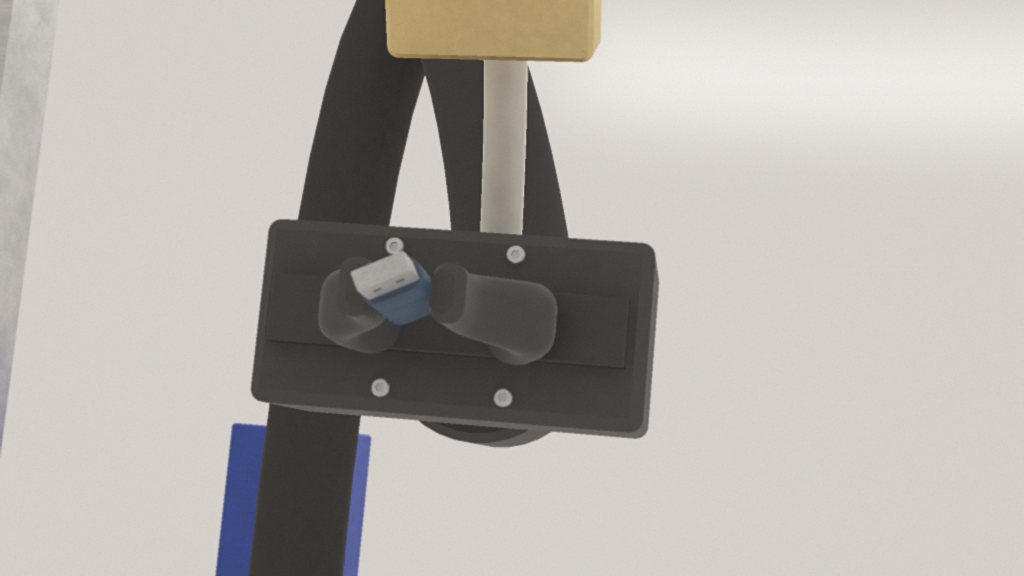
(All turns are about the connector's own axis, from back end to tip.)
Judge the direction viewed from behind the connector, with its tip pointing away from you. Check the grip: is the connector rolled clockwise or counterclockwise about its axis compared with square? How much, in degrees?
27° clockwise

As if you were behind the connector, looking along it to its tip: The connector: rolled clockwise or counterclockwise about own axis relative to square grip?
clockwise
